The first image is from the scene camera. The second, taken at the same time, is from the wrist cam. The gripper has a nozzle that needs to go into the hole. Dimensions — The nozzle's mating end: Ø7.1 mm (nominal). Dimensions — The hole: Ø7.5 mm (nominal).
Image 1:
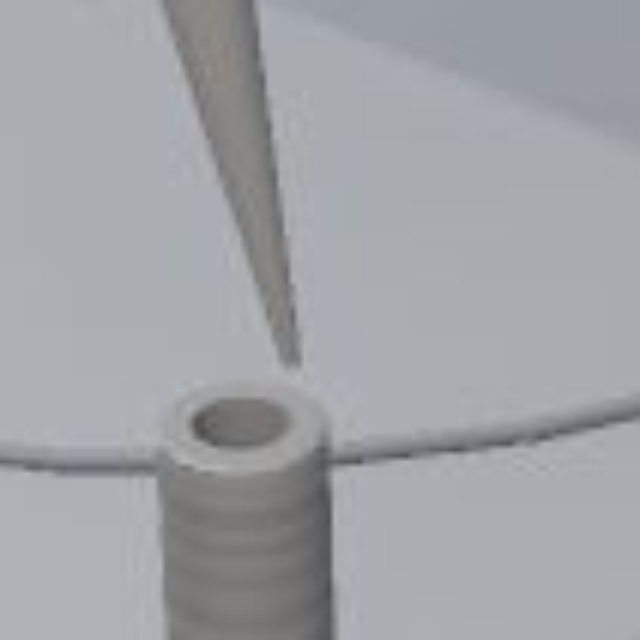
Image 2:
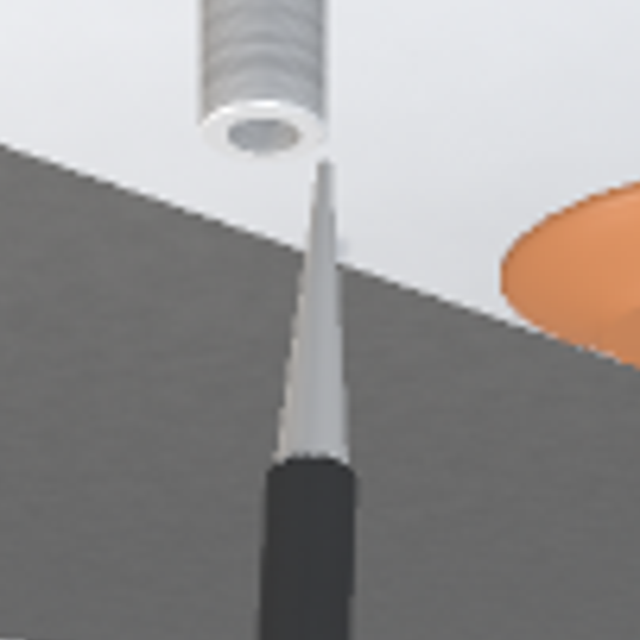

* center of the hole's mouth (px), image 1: (241, 423)
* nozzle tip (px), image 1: (292, 362)
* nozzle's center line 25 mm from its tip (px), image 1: (225, 72)
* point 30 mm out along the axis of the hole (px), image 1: (226, 60)
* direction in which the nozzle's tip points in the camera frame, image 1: [0.20, 0.87, 0.45]
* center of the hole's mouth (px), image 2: (263, 135)
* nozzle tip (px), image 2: (324, 164)
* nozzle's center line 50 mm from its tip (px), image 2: (305, 621)
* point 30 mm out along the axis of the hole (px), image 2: (265, 422)
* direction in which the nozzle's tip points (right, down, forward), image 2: [0.03, -0.96, 0.27]
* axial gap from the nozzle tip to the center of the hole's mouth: 1.8 mm
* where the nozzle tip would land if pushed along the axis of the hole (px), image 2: (324, 147)
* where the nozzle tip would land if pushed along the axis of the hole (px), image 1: (292, 383)
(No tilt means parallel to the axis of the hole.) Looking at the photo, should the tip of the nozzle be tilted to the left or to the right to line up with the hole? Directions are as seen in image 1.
To the left.
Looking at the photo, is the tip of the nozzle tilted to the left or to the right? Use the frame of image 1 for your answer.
To the right.
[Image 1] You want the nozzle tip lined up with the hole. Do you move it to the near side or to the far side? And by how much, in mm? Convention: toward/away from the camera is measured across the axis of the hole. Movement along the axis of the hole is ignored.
near side, 5.4 mm
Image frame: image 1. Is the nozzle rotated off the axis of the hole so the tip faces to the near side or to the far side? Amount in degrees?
far side, 0.7°
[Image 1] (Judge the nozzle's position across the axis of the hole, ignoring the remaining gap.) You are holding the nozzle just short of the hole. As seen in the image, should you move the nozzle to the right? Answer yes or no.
No
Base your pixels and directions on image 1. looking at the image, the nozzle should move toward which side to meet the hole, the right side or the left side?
the left side
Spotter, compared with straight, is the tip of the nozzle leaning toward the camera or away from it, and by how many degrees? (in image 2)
Away from the camera, 9.0°
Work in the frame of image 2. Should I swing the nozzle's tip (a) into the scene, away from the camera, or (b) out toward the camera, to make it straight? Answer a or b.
b
